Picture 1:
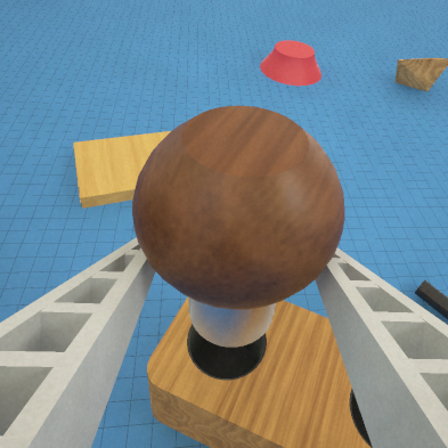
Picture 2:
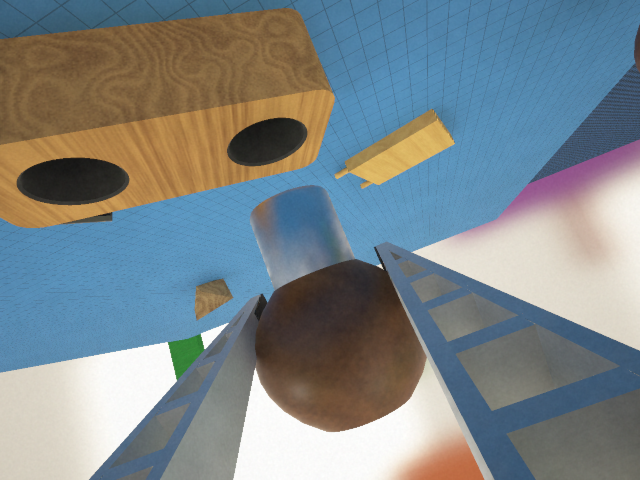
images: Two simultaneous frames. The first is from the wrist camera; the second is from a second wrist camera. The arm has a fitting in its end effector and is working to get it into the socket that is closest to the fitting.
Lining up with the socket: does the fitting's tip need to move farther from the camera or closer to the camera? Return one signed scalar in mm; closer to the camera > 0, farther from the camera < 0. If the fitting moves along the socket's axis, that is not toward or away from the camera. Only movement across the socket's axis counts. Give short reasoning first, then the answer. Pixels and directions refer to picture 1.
Picture 1: tip at (231, 309), socket at (227, 339)
Picture 2: tip at (288, 204), socket at (268, 144)
Let g be the gap along the axis, d the offset away from picture 1's camera, and s the offset to the right in picture 1
s ≈ 0.1 mm
In picture 1 it looks 9.9 mm out along the axis: 0.47 g + 0.88 d = 9.9
In picture 2 it looks 22.1 mm out along the axis: 0.87 g + 0.5 d + 0.04 s = 22.1
Solving: g = 27.3 mm, d = -3.3 mm
Answer: -3.3
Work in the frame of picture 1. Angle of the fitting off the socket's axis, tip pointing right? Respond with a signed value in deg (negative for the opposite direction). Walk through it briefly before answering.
Tip at (231, 309)
50 mm back along its center line: (240, 206)
If it were straight, that would be at (246, 211)
The difference has a component of 6.3 px left
At about 3.58 px/mm, that's 6.3 / 3.58 = 1.8 mm
Its rear end leans asin(1.8 / 50) = 2° that way, so its tip points right
Answer: 2
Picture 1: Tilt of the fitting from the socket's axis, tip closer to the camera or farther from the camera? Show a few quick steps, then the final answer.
If it were straight, the fitting would be seen about 31° from end-on
It's seen about 33° from end-on
Its rear end leans 33 - 31 = 2° farther from the camera, so its tip points closer to the camera
Answer: Closer
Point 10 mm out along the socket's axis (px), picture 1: (229, 326)
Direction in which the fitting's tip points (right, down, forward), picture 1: [-0.10, 0.78, 0.62]
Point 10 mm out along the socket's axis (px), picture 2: (275, 166)
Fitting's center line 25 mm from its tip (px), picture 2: (312, 268)
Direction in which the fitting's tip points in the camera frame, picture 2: [-0.36, -0.91, 0.20]
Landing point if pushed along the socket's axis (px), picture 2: (266, 140)
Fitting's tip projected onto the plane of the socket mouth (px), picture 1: (226, 347)
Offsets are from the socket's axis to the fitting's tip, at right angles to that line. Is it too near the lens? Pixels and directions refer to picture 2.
Yes
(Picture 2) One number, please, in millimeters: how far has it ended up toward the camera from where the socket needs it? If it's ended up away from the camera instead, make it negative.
+3.2 mm
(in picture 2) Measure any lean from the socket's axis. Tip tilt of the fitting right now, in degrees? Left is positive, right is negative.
+2°
